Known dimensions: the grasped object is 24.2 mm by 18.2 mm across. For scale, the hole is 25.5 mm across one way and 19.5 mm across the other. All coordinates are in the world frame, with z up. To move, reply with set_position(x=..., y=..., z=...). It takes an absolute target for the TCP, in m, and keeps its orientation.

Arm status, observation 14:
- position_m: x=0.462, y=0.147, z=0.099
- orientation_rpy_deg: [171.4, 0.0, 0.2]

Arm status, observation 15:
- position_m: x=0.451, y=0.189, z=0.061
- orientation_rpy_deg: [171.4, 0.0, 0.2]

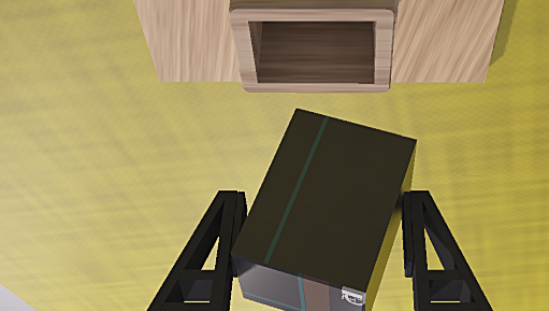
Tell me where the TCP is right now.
x=0.451, y=0.189, z=0.061
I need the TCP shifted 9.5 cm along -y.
set_position(x=0.451, y=0.094, z=0.061)
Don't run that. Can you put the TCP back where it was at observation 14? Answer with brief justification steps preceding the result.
Now at x=0.451, y=0.189, z=0.061
Move by x=0.011, y=-0.042, z=0.038
x: 0.451 + 0.011 = 0.462
y: 0.189 - 0.042 = 0.147
z: 0.061 + 0.038 = 0.099
Final answer: set_position(x=0.462, y=0.147, z=0.099)
